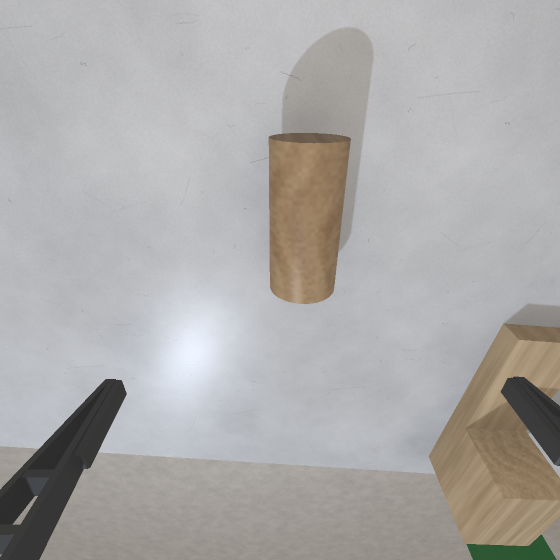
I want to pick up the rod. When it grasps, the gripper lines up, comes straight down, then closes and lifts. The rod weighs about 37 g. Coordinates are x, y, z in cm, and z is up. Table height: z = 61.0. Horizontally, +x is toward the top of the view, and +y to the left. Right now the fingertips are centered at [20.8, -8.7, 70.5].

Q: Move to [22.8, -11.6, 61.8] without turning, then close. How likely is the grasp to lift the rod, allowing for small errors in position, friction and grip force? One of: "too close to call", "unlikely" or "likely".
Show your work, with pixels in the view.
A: Open fingertips: [249, 215] and [470, 215]
Their height above the table: 0.8 cm
Way in: clear.
The fingers overlap it by 2.5 cm from their tips.
Width at the pads: 3.3 cm
Once gripped, the pads press on it head-on.
Weight: about 37 g
Center of mass: [305, 220], 0.1 cm horizontally from the middle of where it's gripped
The pads can hold that.
Answer: likely

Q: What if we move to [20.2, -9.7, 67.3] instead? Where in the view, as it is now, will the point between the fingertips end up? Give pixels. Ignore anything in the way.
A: [332, 329]

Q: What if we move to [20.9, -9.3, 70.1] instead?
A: [332, 371]

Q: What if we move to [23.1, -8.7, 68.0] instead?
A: [310, 269]

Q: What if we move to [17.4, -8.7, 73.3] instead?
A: [317, 554]

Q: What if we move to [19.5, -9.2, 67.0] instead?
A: [315, 337]

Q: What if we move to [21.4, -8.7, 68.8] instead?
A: [310, 330]

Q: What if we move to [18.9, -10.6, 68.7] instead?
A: [358, 381]
